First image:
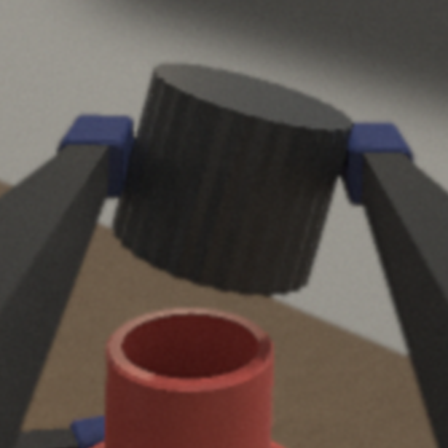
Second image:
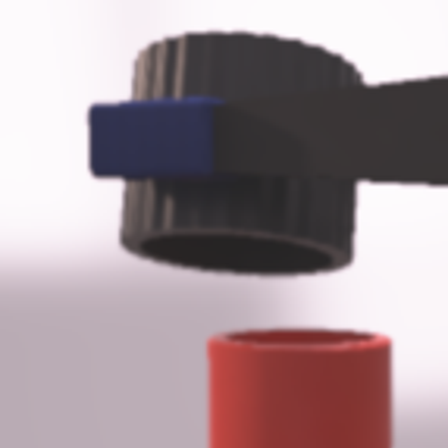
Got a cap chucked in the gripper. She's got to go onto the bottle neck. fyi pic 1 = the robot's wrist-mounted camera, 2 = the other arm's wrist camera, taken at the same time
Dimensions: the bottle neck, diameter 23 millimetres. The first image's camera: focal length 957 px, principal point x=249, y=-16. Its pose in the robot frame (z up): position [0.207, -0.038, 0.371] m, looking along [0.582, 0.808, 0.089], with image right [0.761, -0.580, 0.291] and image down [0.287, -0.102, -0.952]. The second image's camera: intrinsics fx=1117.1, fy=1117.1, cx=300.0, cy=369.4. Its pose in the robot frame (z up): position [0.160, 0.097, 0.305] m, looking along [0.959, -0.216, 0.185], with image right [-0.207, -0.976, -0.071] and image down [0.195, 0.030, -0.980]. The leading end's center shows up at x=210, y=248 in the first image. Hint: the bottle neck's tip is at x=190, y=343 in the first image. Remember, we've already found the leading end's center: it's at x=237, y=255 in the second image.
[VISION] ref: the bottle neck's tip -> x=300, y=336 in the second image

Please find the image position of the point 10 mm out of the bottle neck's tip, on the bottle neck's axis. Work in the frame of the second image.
x=300, y=254
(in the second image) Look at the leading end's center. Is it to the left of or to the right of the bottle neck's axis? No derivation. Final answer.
Left
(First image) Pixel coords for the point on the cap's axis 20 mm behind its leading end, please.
x=247, y=117
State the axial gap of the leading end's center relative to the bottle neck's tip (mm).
10 mm
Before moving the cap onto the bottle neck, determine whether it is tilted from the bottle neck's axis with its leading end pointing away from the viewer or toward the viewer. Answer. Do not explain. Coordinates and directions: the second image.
Toward
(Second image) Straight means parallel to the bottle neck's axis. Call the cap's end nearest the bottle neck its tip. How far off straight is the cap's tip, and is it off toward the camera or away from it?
13°, toward the camera
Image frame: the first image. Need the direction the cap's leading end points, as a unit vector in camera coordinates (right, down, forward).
[-0.27, 0.96, 0.07]
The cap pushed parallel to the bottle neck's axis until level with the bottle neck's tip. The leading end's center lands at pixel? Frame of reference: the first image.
x=209, y=312
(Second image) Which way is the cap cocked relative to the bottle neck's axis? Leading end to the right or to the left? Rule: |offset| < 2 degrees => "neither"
Left
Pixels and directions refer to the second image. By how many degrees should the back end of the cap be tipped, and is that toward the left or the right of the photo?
4°, toward the left.
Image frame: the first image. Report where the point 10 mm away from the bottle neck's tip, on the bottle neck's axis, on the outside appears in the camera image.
x=192, y=273
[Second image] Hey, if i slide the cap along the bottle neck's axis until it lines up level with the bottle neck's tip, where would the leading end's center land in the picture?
x=237, y=331
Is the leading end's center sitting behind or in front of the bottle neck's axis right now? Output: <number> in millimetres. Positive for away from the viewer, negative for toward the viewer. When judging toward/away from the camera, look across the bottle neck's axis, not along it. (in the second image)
6
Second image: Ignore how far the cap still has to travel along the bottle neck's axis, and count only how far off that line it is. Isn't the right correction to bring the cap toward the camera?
Yes
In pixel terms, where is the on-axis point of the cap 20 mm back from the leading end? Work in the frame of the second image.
x=248, y=102
